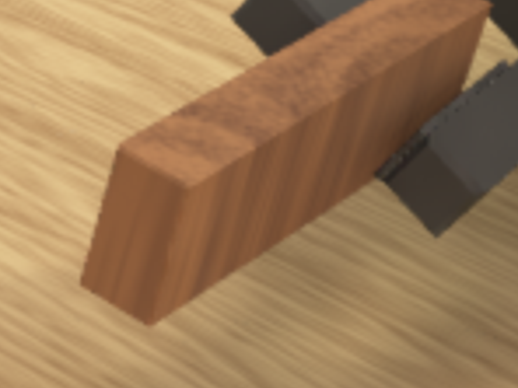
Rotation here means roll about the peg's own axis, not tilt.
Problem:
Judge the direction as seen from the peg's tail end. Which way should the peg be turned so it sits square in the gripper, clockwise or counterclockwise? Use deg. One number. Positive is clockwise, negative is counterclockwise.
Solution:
-23
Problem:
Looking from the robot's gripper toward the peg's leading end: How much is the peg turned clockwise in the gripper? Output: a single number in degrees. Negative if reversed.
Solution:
23
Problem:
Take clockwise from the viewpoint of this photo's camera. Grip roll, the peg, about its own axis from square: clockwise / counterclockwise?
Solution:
Counterclockwise
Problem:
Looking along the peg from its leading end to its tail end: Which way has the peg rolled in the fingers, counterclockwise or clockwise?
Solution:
Counterclockwise
